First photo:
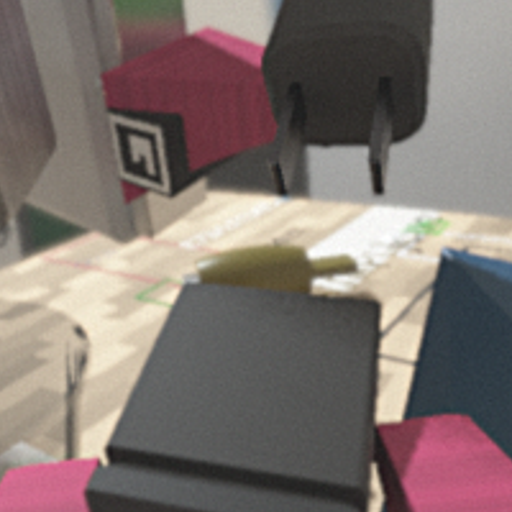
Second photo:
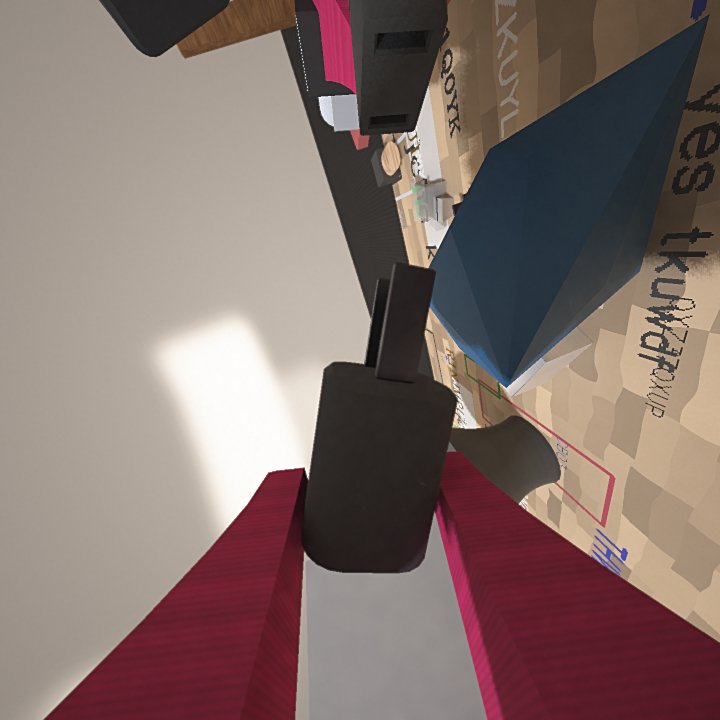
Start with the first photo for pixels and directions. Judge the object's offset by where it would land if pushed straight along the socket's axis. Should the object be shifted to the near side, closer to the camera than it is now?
No
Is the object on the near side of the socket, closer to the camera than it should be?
Yes
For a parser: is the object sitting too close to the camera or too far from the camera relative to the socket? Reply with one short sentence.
It is too close to the camera.
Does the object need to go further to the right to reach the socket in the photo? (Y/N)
N
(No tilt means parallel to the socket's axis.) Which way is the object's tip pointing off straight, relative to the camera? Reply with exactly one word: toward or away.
away
